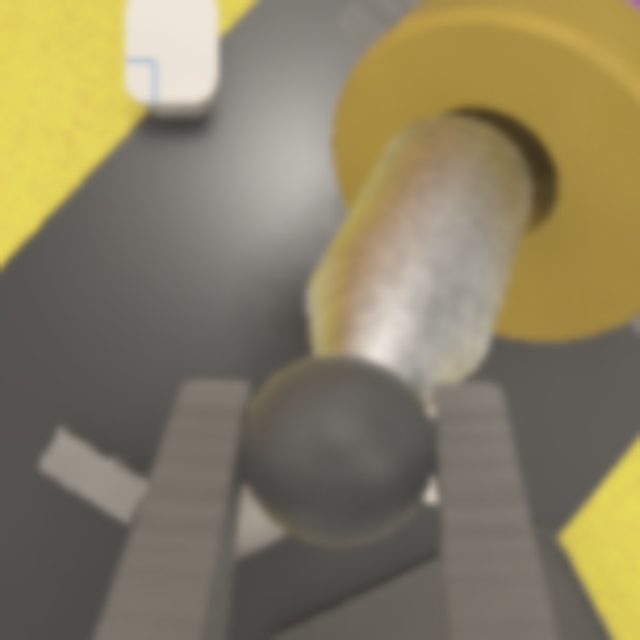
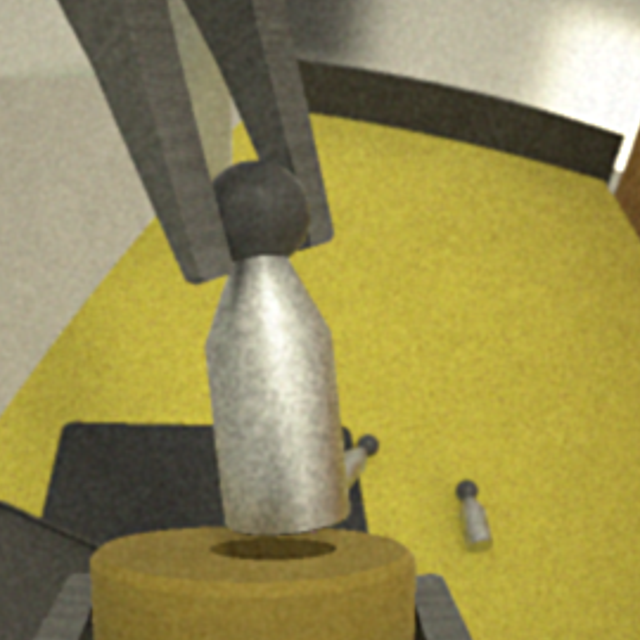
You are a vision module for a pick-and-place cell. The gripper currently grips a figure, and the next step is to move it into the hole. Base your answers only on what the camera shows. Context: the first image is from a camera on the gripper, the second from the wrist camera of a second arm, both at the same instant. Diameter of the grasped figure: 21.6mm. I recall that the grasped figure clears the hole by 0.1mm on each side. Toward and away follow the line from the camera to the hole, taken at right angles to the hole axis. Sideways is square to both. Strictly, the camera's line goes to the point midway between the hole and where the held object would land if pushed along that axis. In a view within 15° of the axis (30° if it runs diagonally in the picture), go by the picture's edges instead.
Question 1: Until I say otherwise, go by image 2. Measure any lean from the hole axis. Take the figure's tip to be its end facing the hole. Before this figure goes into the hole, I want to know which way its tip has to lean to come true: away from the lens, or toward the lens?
Toward the lens

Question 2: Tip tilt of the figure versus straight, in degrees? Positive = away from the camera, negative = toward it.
+7°

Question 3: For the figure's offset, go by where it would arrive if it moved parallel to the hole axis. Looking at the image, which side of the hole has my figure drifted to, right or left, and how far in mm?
Right, 2.6 mm

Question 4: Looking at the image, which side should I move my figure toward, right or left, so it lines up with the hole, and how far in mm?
Left, 2.6 mm

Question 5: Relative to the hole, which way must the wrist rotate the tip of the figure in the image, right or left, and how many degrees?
Left, 6 degrees

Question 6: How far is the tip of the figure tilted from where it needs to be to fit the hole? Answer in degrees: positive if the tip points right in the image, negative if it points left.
+6°
